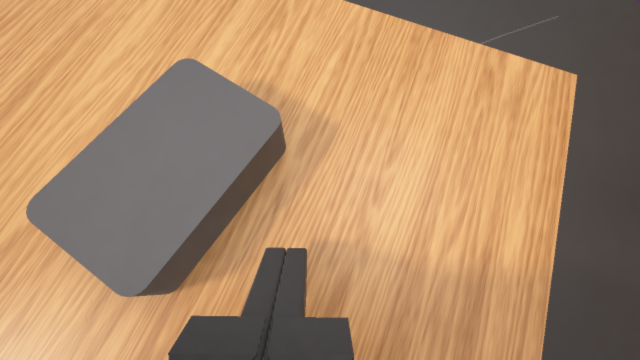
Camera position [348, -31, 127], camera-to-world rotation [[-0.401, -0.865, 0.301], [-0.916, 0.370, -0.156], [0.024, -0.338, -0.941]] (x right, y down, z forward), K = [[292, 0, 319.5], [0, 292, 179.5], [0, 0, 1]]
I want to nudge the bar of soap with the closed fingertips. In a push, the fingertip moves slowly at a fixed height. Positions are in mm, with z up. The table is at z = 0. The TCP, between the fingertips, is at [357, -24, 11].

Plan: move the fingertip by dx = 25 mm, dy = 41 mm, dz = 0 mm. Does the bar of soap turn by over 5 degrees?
Yes

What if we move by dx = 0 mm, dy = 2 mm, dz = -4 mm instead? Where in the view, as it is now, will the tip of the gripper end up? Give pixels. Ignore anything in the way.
[282, 272]
